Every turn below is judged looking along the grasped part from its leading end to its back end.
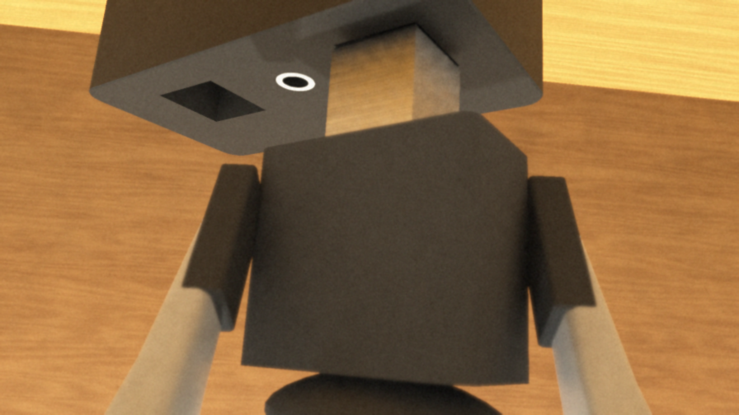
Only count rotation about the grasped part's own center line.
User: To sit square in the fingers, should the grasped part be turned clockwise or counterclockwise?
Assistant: Counterclockwise

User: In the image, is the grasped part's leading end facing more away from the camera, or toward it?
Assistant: Away
